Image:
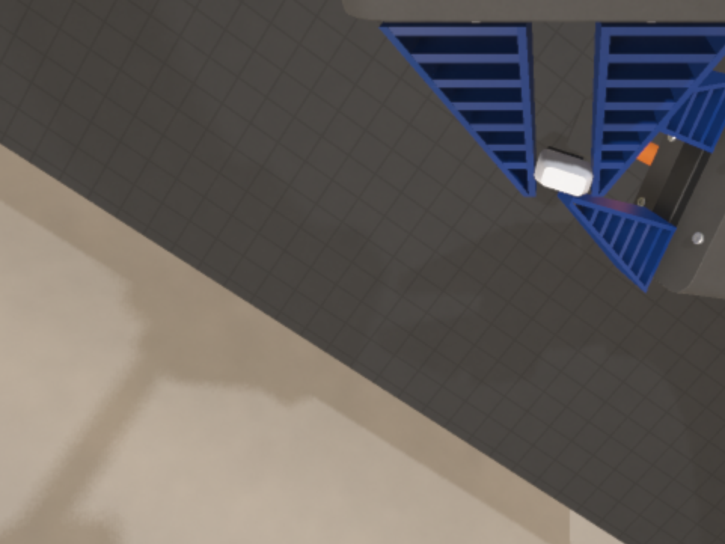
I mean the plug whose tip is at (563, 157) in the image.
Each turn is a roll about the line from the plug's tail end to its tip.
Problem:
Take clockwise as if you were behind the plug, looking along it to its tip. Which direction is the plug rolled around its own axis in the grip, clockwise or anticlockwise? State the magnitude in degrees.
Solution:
18 degrees clockwise
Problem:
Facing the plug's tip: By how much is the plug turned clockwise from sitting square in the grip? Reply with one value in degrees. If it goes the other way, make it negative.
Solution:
-18
